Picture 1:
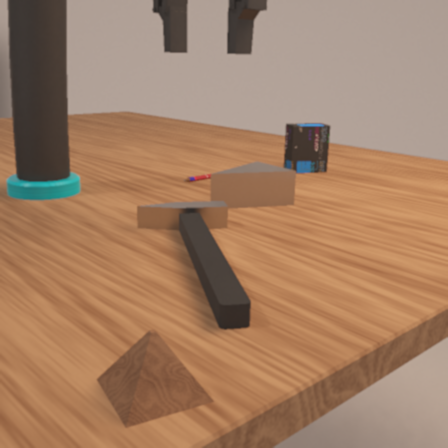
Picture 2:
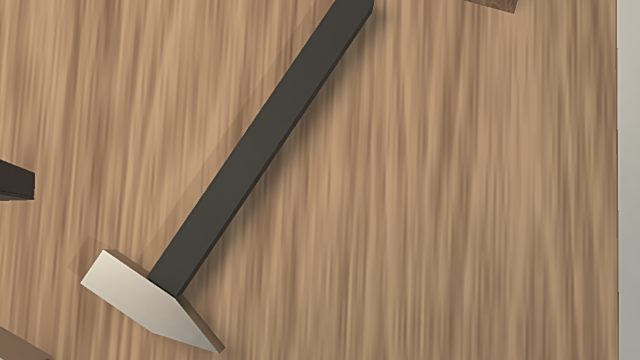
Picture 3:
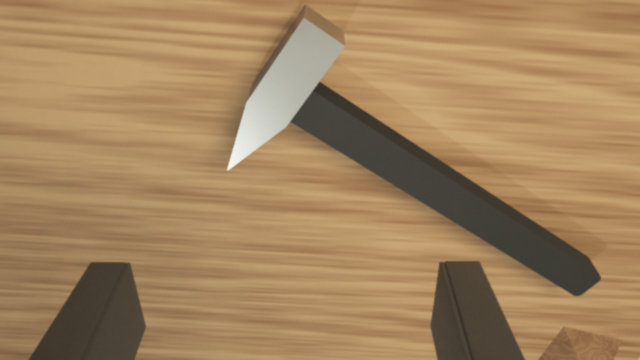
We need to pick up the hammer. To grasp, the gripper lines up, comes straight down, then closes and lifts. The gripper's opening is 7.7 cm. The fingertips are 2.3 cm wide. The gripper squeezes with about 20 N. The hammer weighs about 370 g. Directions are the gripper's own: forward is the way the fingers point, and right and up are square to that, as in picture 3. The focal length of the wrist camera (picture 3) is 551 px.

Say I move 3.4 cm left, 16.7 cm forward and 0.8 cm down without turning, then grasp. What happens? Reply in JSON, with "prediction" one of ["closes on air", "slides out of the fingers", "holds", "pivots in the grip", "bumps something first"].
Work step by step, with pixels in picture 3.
Open fingertips: (168, 81) and (314, 80)
Their height above the table: 0.8 cm
Way in: a finger hits the hammer at (315, 70).
Answer: {"prediction": "bumps something first"}

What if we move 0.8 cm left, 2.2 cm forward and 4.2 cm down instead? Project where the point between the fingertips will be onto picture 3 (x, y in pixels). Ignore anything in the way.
(271, 339)

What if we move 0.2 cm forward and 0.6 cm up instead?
(285, 272)
